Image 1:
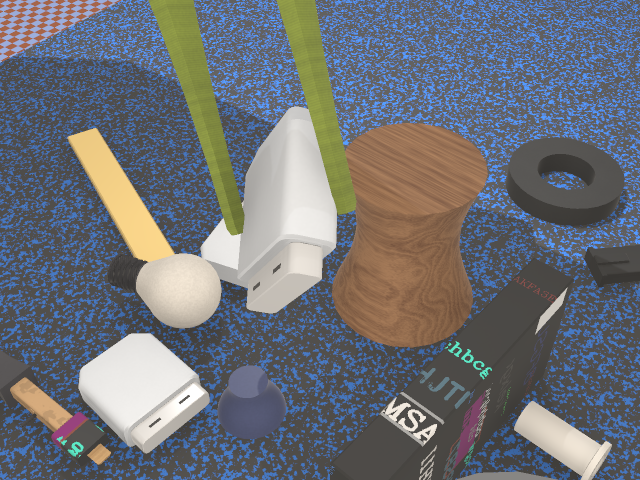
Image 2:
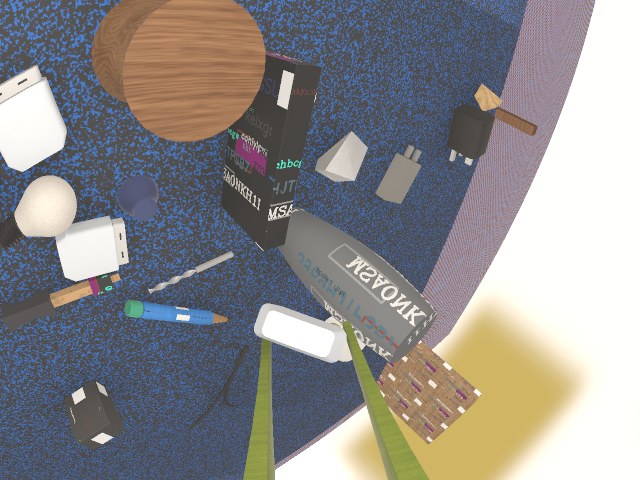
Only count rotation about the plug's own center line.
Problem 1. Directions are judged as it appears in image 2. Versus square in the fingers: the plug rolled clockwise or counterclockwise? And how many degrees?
Clockwise, 27.9°
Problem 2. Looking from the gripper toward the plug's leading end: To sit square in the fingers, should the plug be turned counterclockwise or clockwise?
Counterclockwise
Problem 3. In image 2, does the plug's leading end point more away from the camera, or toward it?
Away
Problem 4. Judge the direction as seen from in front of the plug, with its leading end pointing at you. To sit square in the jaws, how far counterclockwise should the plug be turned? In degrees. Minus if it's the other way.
-27.9
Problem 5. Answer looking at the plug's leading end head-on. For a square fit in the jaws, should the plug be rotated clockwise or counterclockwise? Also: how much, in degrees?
Clockwise, 27.9°
